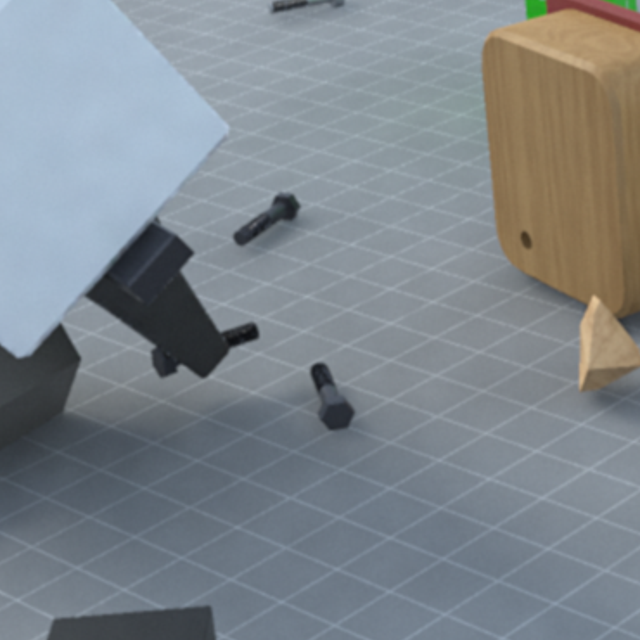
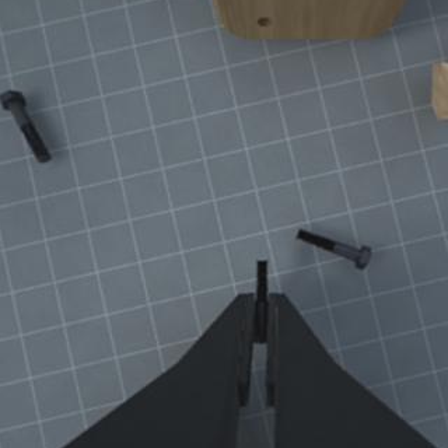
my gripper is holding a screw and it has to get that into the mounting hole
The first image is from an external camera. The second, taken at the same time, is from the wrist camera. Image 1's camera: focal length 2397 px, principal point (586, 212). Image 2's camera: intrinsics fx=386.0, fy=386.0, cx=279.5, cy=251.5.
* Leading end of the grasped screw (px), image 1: (255, 330)
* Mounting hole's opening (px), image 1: (526, 240)
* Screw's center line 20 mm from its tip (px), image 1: (167, 359)
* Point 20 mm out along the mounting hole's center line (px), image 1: (449, 266)
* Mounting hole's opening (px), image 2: (265, 22)
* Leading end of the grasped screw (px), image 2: (262, 260)
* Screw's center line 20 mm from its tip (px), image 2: (261, 333)
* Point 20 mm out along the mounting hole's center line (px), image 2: (264, 92)
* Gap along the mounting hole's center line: 67 mm
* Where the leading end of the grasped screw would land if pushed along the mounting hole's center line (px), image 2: (262, 22)
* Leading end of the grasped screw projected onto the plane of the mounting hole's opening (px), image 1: (524, 239)
